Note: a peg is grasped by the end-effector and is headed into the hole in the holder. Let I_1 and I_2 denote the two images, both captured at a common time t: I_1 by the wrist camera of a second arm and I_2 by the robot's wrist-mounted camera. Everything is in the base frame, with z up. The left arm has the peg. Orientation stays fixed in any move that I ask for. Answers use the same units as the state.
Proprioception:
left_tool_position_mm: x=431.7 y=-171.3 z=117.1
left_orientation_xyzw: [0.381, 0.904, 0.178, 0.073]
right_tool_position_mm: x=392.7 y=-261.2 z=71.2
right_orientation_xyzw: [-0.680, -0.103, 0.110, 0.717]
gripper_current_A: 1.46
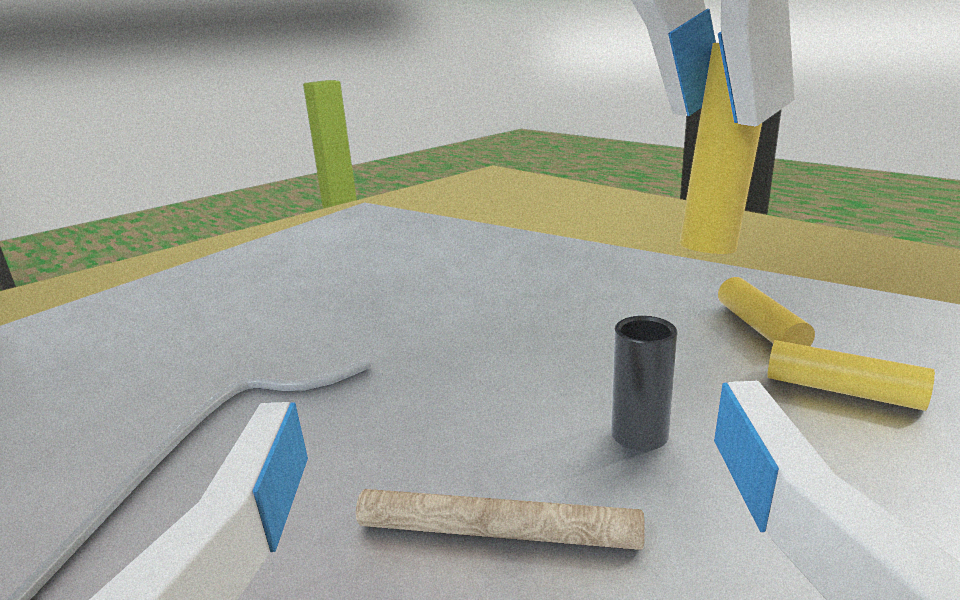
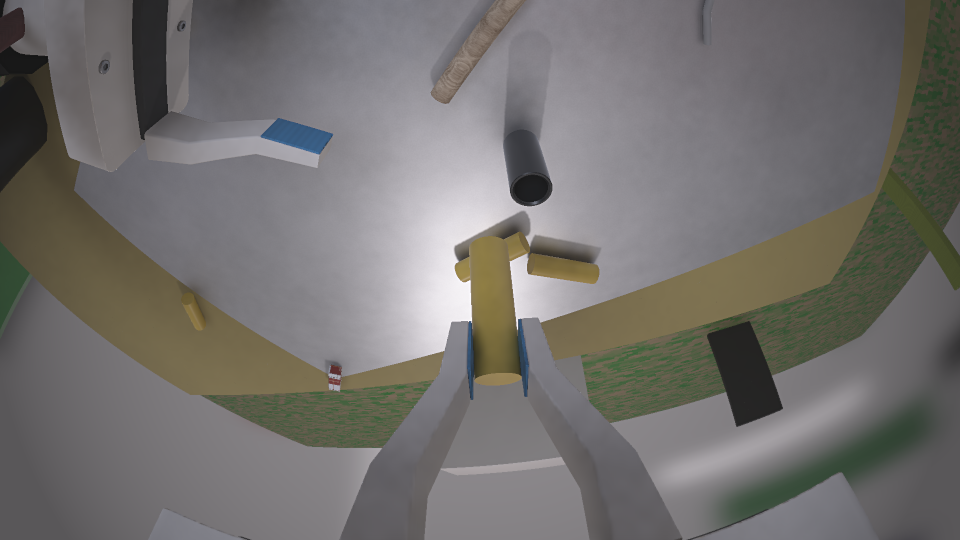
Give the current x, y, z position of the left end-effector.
x=431.7 y=-171.3 z=117.1

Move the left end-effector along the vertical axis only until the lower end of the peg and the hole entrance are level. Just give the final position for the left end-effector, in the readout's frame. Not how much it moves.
x=431.7 y=-171.3 z=81.6
